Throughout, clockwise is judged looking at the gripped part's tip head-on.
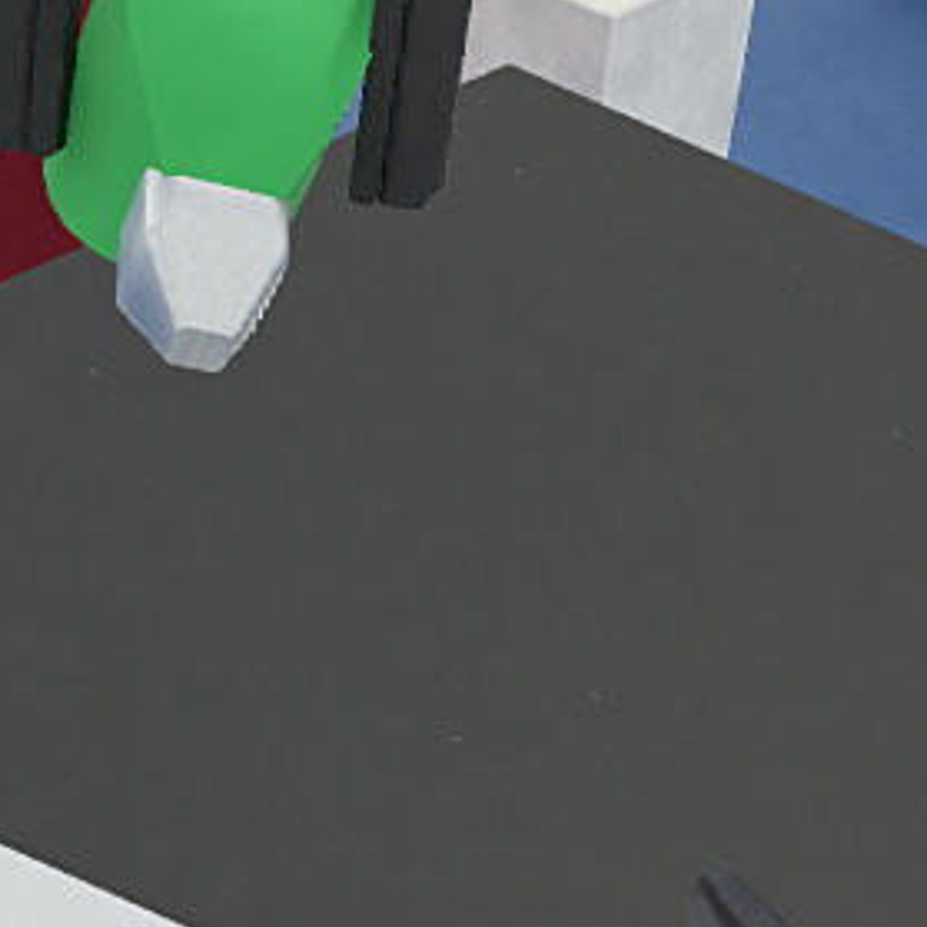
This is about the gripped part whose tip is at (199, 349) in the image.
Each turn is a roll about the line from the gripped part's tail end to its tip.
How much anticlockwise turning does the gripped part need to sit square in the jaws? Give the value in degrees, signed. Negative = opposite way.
+17

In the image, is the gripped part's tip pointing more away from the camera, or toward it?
toward
